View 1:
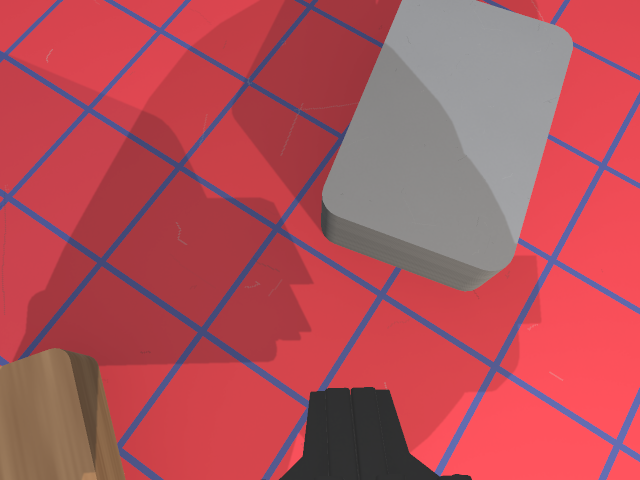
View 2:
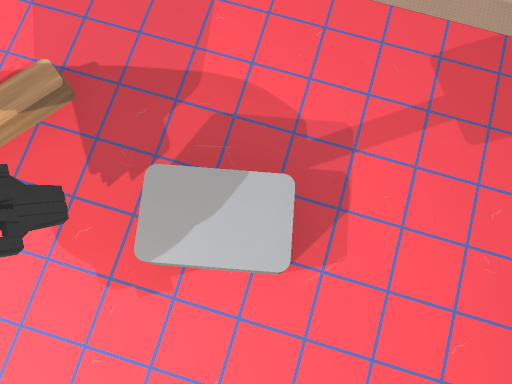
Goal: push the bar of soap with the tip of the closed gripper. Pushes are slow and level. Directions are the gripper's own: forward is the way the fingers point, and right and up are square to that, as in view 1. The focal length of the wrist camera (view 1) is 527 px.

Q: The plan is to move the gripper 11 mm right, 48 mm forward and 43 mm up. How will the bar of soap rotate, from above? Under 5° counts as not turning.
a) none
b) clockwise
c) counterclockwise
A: b

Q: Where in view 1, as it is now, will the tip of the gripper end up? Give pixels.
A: [374, 190]

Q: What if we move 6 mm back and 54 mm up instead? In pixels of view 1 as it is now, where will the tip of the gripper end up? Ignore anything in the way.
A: [356, 250]

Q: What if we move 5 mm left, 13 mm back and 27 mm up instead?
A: [335, 365]

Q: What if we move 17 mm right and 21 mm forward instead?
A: [400, 352]

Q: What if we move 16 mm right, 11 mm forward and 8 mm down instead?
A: [399, 394]

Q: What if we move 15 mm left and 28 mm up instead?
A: [292, 328]

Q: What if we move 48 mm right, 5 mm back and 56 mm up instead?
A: [578, 233]
